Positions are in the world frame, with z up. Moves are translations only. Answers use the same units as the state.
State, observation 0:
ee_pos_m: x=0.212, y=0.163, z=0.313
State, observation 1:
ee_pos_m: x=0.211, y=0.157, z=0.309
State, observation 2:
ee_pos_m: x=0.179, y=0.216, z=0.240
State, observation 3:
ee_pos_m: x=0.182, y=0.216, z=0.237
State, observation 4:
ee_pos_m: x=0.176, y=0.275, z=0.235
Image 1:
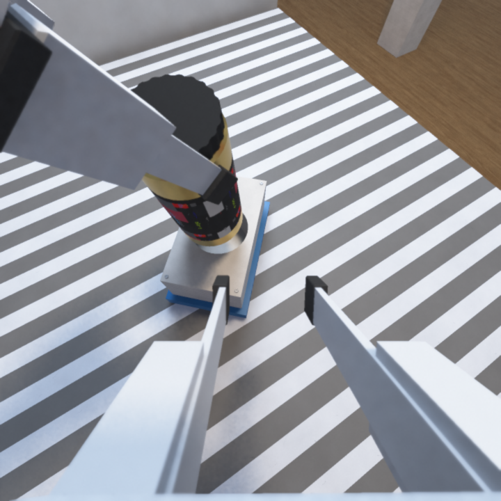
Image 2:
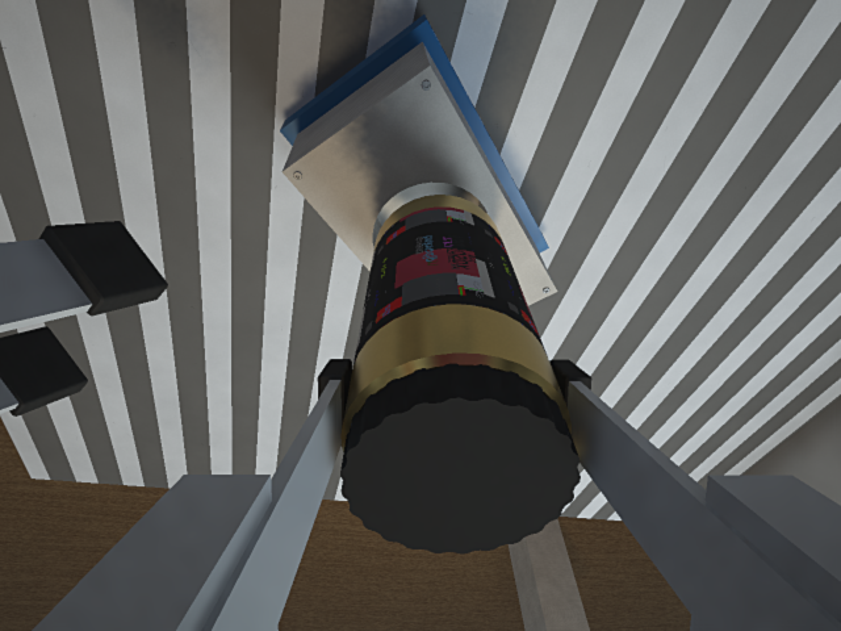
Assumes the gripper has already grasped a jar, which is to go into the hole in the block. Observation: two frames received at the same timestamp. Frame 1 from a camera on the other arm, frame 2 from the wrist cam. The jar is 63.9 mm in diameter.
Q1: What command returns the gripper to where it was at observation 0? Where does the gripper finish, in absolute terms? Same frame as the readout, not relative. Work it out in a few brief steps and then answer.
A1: Now at x=0.176, y=0.275, z=0.235
Move by x=0.036, y=-0.112, z=0.078
x: 0.176 + 0.036 = 0.212
y: 0.275 - 0.112 = 0.163
z: 0.235 + 0.078 = 0.313
So: x=0.212, y=0.163, z=0.313

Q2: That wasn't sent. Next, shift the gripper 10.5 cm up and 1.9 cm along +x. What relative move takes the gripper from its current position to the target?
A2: x=0.019, y=0.000, z=0.105

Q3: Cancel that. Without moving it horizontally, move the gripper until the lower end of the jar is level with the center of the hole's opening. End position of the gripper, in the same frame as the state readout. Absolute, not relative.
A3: x=0.176, y=0.275, z=0.208
